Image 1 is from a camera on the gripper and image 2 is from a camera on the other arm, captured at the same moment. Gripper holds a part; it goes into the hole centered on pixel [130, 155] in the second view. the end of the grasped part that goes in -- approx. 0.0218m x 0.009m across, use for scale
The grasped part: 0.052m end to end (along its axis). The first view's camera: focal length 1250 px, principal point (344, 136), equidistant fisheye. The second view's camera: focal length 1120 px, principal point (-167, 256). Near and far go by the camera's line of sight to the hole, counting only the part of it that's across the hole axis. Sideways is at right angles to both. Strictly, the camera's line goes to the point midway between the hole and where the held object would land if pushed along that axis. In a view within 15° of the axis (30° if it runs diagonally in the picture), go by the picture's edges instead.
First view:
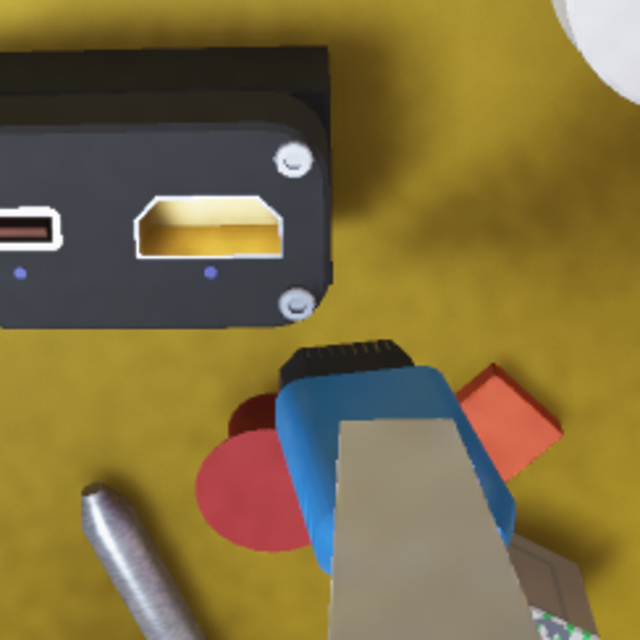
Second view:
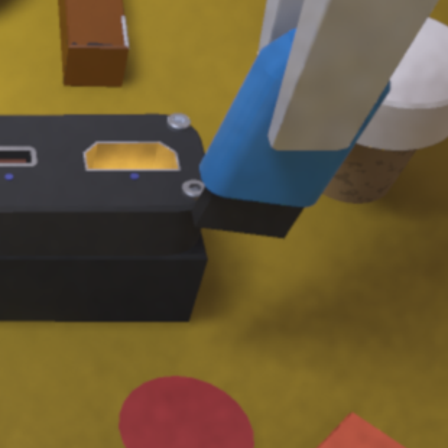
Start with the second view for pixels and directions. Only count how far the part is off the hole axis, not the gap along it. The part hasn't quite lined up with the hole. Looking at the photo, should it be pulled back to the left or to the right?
It should be pulled back to the left.

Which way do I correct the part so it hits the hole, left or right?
left

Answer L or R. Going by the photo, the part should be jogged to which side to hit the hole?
L

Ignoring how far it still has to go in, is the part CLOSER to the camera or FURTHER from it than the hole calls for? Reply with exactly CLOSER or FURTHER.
CLOSER

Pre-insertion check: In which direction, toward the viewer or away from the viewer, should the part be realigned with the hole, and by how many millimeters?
Away from the viewer, 16.4 mm

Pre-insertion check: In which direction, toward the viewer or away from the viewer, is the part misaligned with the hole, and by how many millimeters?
Toward the viewer, 16.4 mm

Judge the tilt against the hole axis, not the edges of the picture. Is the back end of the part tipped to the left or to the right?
right

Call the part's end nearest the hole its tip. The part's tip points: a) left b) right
a
